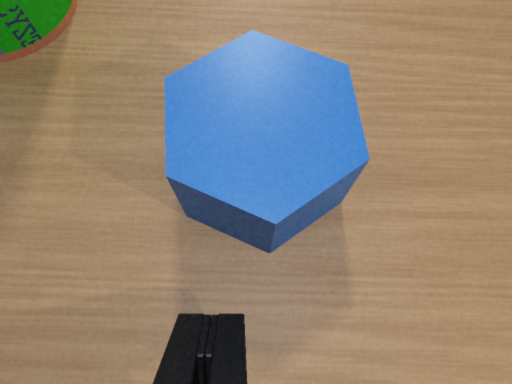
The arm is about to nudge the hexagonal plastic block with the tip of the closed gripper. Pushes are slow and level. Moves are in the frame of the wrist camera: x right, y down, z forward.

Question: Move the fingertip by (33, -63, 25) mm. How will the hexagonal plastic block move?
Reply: It slides, and turns counterclockwise by about 35° (seen from above).
